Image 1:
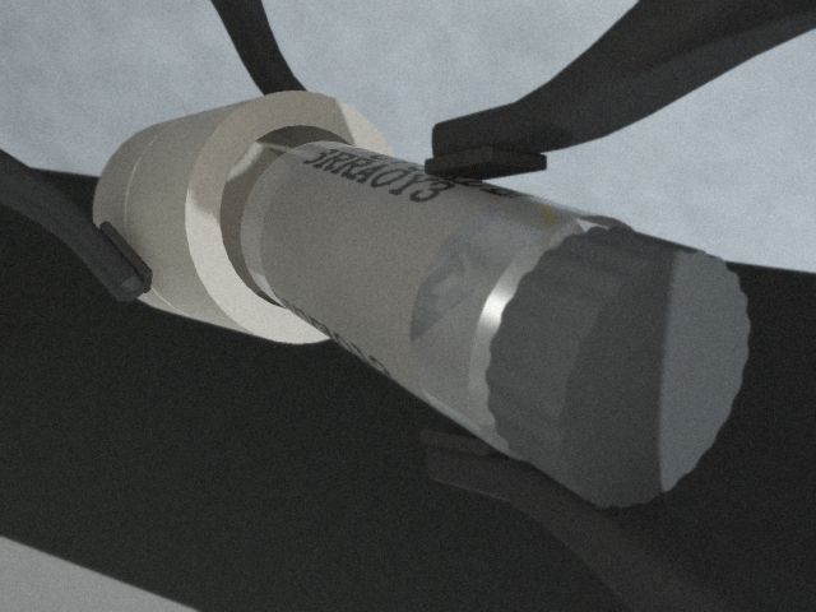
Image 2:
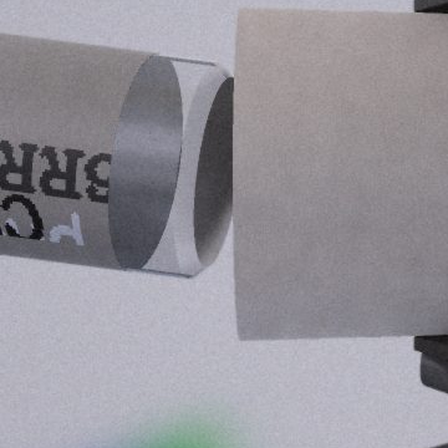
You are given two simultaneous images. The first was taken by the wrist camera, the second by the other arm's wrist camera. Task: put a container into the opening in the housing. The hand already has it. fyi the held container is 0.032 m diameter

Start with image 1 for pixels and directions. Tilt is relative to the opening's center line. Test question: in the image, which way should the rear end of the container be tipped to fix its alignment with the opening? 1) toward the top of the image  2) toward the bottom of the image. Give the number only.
1
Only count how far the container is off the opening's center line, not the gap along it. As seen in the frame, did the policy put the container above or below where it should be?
Below
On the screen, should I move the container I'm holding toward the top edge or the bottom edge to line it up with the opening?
top
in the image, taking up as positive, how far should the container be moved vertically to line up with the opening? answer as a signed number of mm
+1.2 mm
